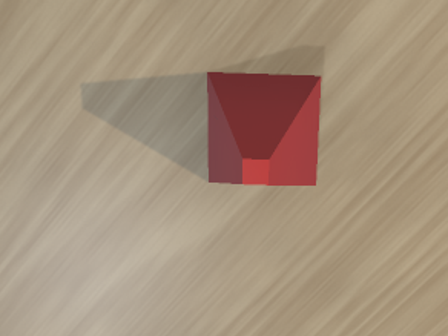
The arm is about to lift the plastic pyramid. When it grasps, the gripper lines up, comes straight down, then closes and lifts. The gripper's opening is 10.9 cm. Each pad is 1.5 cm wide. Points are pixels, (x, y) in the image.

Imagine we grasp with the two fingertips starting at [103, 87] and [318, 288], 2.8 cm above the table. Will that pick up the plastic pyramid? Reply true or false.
false
